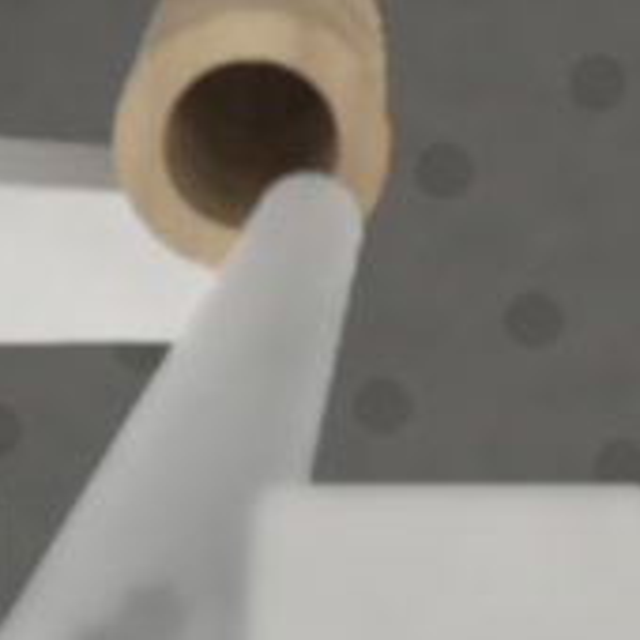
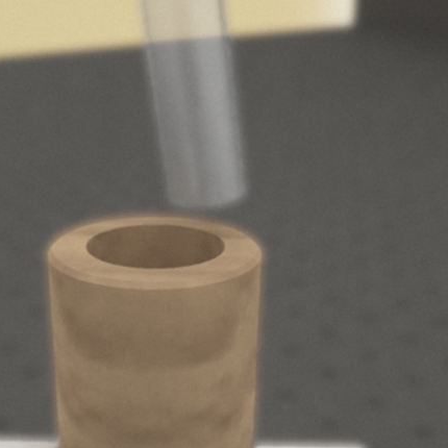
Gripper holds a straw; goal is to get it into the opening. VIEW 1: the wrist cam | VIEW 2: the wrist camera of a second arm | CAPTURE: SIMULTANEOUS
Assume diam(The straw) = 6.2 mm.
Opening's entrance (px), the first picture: (251, 145)
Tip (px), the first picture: (308, 227)
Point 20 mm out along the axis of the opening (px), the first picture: (238, 232)
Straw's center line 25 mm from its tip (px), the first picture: (285, 283)
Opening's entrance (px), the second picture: (156, 244)
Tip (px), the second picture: (207, 195)
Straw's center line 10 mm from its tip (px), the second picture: (190, 68)
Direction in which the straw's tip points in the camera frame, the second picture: [0.11, 0.91, 0.41]
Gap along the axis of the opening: 3.0 mm
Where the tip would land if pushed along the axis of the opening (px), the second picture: (206, 230)
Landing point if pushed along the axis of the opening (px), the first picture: (309, 214)

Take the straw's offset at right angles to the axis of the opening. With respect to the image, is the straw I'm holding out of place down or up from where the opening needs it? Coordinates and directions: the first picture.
down

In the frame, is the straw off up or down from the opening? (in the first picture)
down

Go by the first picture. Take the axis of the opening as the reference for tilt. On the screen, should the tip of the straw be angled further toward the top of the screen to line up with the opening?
Yes

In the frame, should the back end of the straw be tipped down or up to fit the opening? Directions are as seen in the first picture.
down

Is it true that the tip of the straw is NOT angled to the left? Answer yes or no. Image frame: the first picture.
yes

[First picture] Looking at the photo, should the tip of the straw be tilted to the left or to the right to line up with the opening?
To the left.

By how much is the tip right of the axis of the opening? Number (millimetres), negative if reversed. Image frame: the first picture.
3.4

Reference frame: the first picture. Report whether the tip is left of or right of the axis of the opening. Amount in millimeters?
3.4 mm right

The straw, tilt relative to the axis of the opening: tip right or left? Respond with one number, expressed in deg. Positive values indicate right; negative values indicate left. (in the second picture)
8

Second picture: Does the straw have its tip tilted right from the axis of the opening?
Yes
